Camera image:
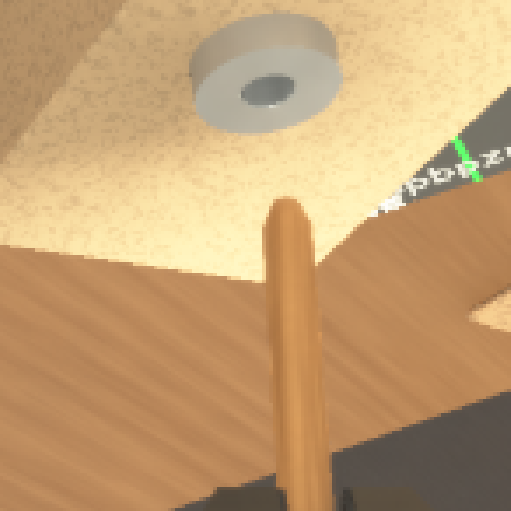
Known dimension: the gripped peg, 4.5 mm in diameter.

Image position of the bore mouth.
(268, 92)

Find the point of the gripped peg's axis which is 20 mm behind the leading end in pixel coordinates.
(298, 389)

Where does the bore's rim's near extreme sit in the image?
(266, 77)

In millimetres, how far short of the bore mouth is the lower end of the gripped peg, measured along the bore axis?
14 mm

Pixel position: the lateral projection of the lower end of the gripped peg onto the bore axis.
(292, 218)

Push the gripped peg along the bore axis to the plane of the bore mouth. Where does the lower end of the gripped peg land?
(262, 79)

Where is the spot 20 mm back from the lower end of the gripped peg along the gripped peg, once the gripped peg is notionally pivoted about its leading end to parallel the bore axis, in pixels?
(322, 407)

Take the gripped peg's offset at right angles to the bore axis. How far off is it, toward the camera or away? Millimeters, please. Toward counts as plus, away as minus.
+2 mm

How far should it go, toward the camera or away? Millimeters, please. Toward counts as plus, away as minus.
-2 mm

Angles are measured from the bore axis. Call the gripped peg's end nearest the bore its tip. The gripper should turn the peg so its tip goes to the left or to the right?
So the tip goes to the left.

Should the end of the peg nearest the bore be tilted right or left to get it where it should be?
left

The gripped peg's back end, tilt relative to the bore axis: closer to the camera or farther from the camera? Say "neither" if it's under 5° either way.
Closer

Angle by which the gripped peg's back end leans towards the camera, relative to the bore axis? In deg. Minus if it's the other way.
10
